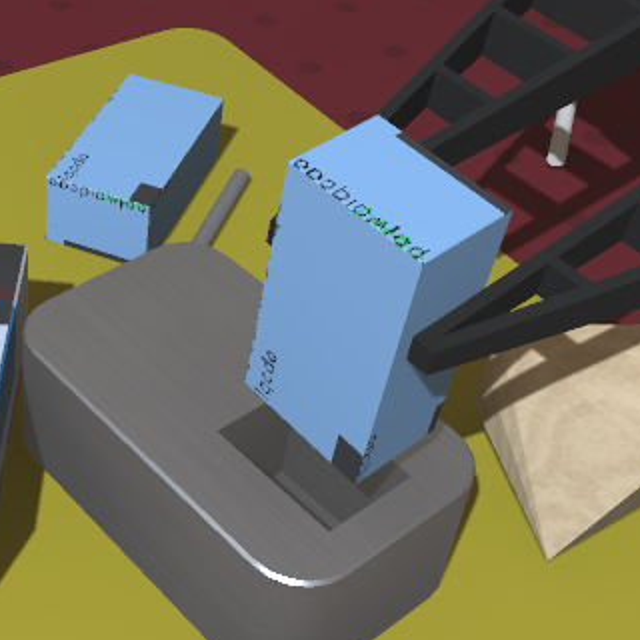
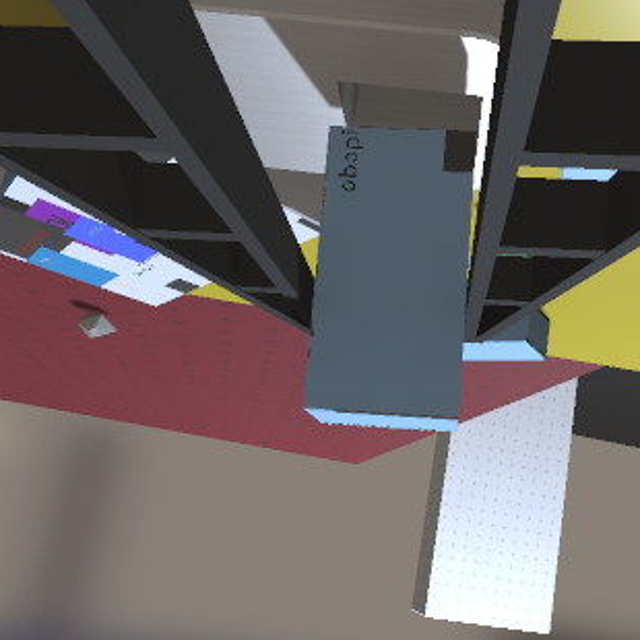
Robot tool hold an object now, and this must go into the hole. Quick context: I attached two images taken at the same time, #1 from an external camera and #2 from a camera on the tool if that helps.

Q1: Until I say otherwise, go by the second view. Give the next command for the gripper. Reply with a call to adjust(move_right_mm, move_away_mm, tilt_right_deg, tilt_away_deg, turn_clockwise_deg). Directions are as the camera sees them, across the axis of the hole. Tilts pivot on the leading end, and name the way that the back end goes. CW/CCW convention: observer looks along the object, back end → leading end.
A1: adjust(0.1, 3.8, -5, -2, 0)
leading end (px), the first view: (337, 406)
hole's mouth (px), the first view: (312, 453)
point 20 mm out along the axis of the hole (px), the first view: (329, 372)
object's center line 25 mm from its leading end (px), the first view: (364, 308)
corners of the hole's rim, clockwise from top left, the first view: (216, 431), (298, 383), (411, 476), (329, 532)
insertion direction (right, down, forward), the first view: [-0.02, 0.79, 0.61]
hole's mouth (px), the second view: (410, 121)
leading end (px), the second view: (404, 155)
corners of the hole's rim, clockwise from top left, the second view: (336, 80), (483, 96), (476, 157), (349, 143)
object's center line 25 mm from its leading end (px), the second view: (395, 279)
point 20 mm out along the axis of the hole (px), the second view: (395, 213)
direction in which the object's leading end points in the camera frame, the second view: [0.07, -0.99, 0.14]
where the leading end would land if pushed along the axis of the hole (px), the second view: (412, 110)
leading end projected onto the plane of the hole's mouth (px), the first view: (329, 445)
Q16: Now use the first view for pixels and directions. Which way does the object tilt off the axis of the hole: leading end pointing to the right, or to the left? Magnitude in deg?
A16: left, 2°
